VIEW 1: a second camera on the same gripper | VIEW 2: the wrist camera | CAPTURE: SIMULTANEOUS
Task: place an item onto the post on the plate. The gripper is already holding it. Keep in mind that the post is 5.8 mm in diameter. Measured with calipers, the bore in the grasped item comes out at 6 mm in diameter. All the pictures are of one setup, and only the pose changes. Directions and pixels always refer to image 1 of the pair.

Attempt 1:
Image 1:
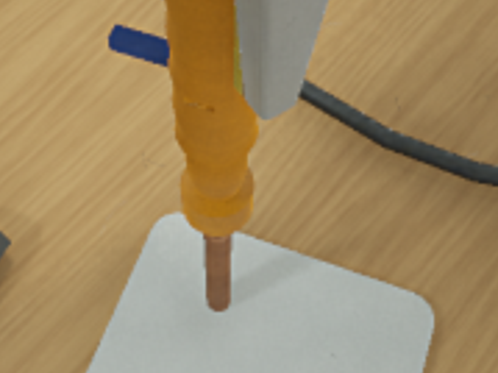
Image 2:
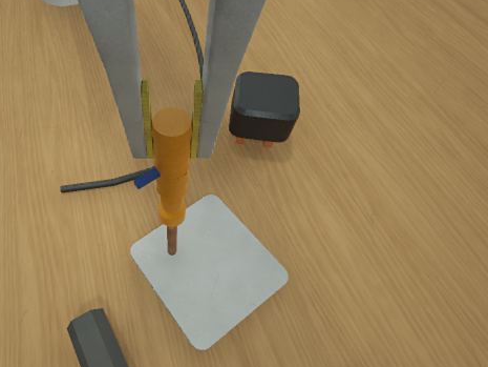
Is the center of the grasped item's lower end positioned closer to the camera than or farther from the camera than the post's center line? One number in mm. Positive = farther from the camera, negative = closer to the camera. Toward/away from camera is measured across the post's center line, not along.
0.0
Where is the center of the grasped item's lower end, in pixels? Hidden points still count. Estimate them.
x=217, y=204
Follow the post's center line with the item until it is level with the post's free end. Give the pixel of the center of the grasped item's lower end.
x=217, y=227
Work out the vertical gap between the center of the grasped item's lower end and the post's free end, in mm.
10.3 mm

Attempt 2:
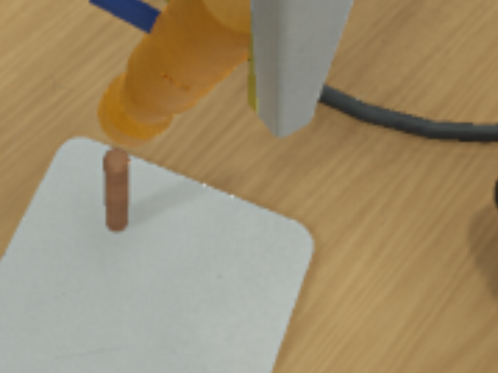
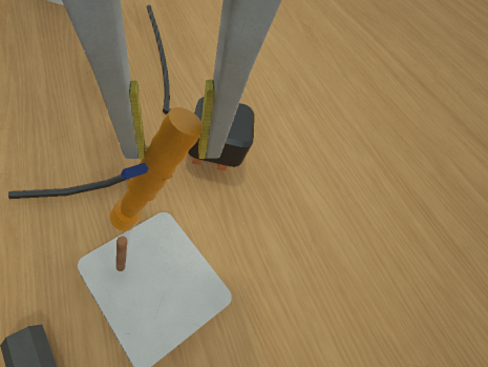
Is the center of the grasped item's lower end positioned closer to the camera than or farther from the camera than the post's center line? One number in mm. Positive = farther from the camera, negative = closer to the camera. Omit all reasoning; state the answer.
+2.0
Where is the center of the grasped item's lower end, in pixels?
x=131, y=113
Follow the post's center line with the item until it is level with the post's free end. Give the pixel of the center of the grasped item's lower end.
x=130, y=150
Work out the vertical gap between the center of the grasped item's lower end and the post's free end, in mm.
17.8 mm

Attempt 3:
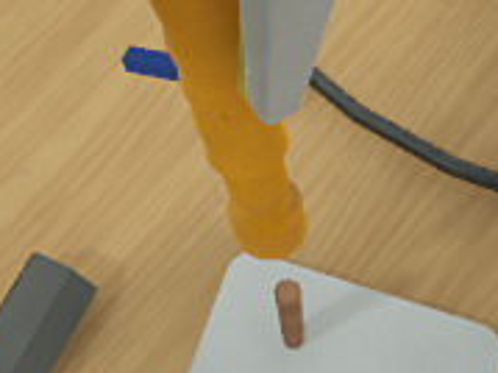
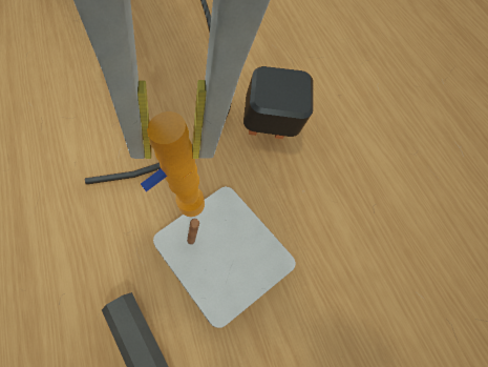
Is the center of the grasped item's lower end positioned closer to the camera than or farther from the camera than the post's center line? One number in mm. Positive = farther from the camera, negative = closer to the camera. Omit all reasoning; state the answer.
+3.3
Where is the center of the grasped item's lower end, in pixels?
x=271, y=228
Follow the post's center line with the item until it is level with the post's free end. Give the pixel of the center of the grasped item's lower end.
x=278, y=277
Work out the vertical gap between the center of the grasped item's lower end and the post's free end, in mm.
29.5 mm

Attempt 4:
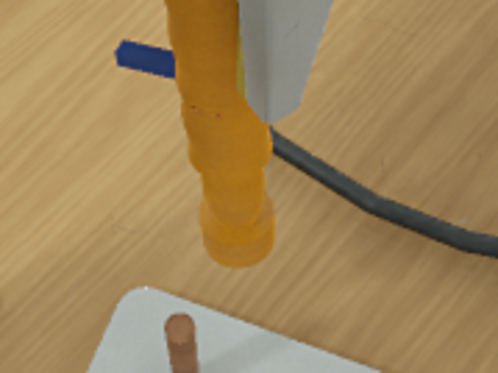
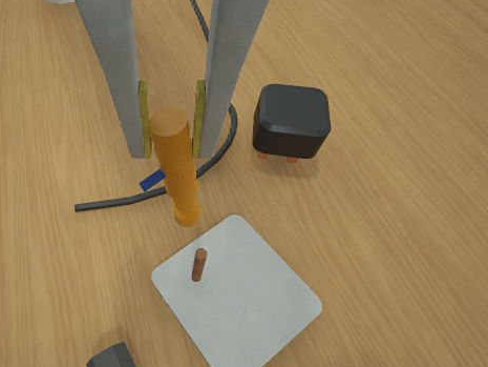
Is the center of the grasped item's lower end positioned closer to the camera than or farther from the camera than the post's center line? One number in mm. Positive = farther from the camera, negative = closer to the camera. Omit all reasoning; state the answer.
+14.5
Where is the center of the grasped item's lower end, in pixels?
x=238, y=236
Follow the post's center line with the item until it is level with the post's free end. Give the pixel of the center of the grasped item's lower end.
x=238, y=251
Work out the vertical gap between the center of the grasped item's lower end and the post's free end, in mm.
6.7 mm

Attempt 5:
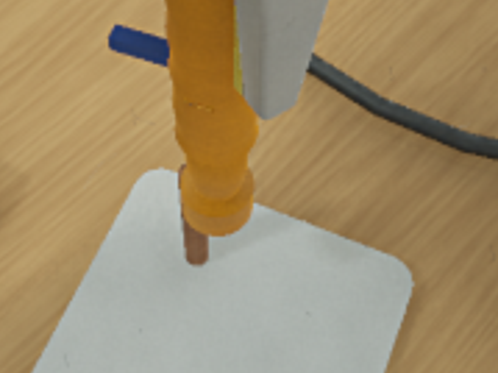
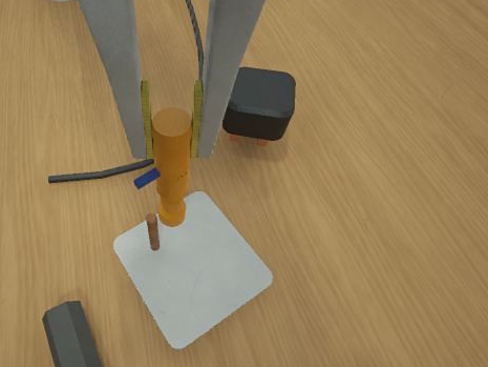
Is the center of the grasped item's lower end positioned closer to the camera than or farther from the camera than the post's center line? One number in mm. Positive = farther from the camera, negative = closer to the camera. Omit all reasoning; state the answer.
-9.5
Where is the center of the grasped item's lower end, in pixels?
x=217, y=204
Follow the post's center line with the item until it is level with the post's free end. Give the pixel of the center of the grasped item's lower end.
x=217, y=214
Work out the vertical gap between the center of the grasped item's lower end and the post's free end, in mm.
4.3 mm
